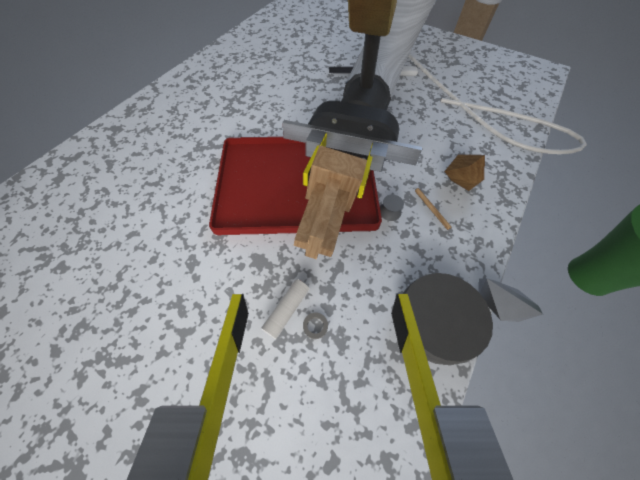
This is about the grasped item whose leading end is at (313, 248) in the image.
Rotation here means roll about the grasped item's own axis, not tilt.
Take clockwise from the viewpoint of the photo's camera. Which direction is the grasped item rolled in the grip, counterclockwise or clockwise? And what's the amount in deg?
8° clockwise
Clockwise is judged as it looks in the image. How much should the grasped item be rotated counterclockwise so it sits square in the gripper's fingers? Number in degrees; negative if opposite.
8
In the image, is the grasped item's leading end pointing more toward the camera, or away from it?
Toward
